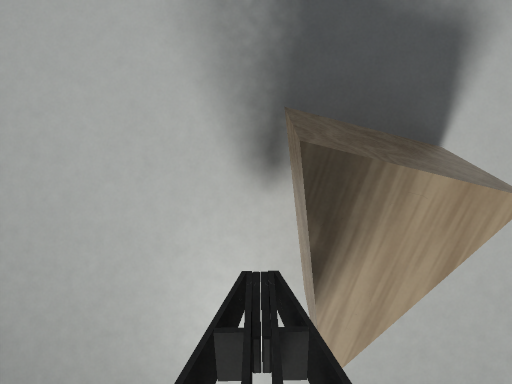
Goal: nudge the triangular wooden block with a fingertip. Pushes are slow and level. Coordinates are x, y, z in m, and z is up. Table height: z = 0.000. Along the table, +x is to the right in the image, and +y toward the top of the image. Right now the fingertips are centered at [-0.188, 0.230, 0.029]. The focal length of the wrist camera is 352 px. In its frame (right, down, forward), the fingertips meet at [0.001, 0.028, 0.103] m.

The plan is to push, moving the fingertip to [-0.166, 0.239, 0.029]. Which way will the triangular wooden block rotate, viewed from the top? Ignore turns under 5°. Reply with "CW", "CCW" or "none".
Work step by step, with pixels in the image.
The push goes from [260, 286] to [337, 260].
In the image, it goes mostly right.
The center of mass is at [358, 216]. Projected to the push's height, it's at [365, 228].
The push's line passes below the center of mass.
Pushing right, below the center of mass, turns it counterclockwise.
Answer: CCW
